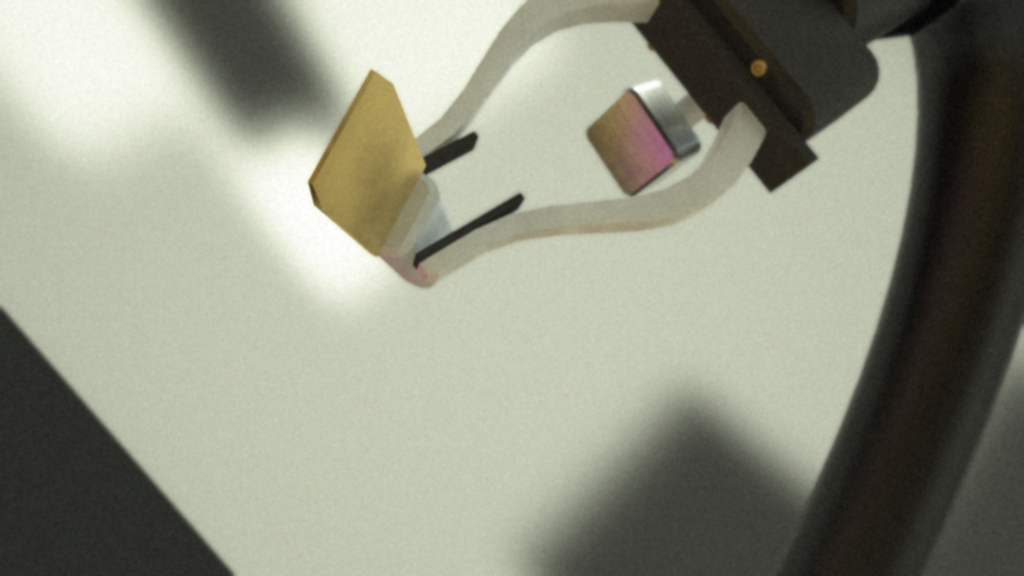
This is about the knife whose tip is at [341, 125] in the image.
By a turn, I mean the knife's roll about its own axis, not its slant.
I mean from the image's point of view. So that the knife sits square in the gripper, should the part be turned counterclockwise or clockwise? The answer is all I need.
clockwise
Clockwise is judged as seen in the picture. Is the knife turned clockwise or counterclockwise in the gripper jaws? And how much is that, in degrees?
28 deg counterclockwise
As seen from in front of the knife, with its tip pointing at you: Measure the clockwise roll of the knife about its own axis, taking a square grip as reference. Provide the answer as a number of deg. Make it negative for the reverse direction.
-28
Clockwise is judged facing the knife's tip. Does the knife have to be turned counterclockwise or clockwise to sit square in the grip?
clockwise
